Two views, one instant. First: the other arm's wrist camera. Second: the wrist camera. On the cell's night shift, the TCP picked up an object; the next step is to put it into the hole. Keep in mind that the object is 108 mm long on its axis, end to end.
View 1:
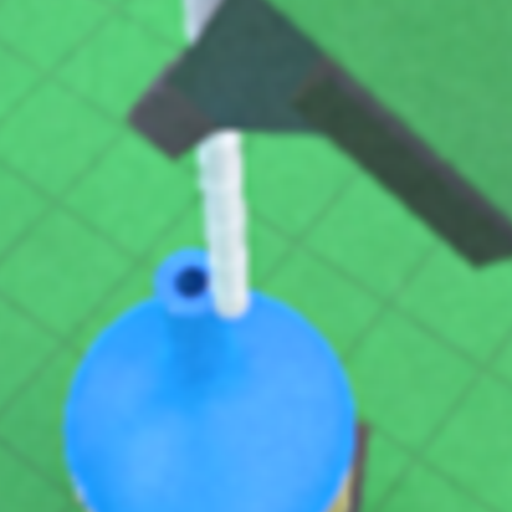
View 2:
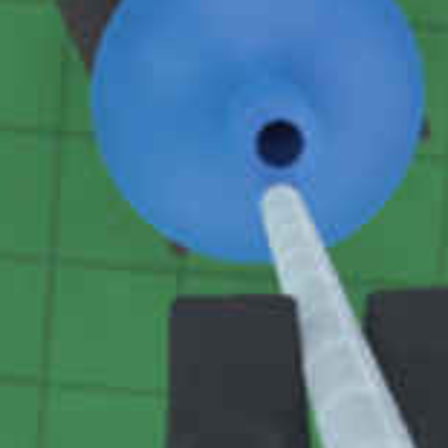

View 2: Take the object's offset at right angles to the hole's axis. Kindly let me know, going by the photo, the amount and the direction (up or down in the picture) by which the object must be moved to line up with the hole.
Up, 8.3 mm
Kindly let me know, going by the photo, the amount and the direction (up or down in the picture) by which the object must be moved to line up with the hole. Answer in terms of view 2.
Up, 8.3 mm
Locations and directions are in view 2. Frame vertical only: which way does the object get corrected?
Toward the top
